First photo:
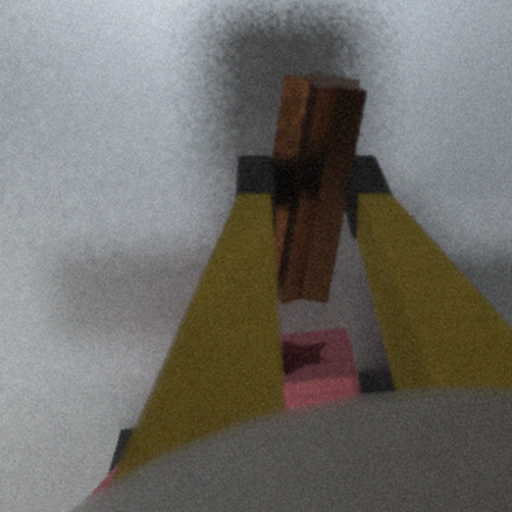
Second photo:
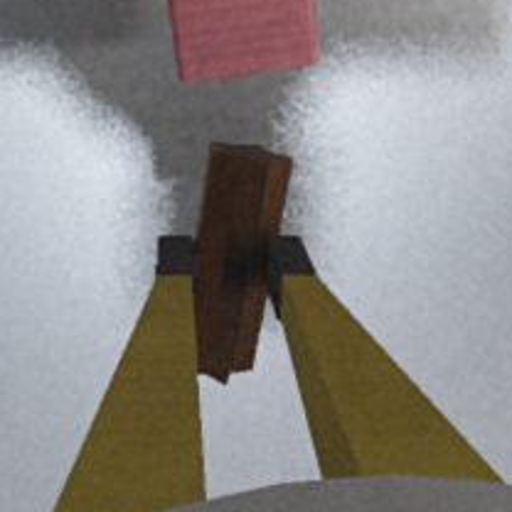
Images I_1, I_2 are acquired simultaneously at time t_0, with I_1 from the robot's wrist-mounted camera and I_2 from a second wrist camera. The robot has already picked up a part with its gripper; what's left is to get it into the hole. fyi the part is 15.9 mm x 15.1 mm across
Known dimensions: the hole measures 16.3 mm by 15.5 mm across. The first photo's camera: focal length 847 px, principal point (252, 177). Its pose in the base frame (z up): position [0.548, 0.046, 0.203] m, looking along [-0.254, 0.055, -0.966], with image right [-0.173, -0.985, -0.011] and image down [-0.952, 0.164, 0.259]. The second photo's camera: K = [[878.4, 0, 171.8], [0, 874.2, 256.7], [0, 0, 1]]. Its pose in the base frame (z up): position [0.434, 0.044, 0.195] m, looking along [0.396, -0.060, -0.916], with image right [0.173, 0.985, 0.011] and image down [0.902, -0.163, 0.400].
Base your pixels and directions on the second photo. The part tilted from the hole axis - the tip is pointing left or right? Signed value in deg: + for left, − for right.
-16

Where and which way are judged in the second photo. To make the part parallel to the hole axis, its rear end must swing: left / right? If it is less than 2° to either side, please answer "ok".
Right

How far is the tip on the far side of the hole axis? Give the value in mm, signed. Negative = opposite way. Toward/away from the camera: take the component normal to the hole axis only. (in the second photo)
-1.7

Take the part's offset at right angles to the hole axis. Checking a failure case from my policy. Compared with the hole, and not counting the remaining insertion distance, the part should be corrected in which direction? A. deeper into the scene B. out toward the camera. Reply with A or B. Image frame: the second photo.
A

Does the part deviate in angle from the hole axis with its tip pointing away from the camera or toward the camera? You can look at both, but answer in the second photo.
Away

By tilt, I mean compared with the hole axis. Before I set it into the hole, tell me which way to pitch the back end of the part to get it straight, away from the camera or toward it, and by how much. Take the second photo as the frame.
Away from the camera by 5°

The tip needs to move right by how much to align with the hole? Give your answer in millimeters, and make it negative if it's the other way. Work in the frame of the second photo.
0.8

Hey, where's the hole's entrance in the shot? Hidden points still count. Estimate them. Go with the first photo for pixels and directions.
(297, 355)

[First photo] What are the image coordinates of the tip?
(292, 288)

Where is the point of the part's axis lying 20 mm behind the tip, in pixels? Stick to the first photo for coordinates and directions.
(308, 197)

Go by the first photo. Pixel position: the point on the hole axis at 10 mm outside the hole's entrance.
(291, 312)

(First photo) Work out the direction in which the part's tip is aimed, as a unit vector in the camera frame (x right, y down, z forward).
[-0.14, 0.94, 0.32]

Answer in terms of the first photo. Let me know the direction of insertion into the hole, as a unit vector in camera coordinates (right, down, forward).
[0.13, 0.96, 0.26]

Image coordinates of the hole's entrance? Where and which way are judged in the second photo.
(243, 61)

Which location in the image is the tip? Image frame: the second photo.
(248, 151)

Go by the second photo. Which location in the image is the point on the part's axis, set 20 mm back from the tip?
(230, 254)

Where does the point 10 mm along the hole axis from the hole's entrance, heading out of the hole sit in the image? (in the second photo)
(249, 116)

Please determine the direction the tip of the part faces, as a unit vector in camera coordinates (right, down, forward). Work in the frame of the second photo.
[0.14, -0.93, -0.34]

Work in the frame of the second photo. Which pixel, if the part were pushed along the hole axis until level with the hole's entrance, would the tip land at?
(239, 63)

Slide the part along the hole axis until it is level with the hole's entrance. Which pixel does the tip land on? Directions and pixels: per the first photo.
(302, 358)

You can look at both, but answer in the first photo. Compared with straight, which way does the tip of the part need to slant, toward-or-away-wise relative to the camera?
Toward the camera

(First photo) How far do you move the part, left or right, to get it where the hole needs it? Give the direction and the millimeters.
0.9 mm left

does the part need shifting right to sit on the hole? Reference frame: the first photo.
no
